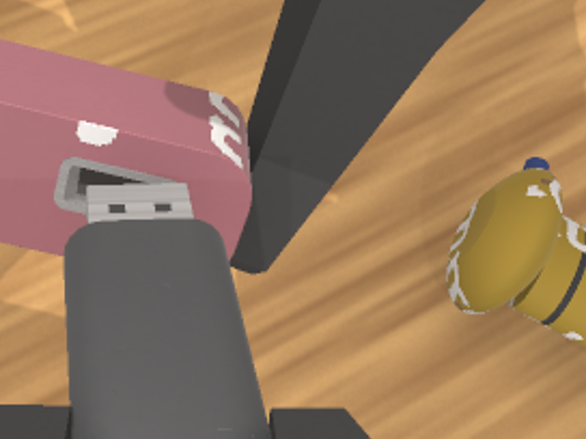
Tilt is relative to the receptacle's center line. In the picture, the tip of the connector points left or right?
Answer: left

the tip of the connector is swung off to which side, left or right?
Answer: left

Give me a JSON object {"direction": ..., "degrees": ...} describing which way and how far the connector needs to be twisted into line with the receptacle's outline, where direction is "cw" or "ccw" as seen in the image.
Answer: {"direction": "cw", "degrees": 13.3}

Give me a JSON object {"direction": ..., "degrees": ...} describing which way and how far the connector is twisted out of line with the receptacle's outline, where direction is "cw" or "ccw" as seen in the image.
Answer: {"direction": "ccw", "degrees": 13.3}

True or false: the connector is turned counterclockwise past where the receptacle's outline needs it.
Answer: True

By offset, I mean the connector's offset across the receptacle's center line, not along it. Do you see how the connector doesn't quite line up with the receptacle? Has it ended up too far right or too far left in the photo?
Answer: It's ended up too far right.

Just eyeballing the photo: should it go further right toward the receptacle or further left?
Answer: It should go further left.
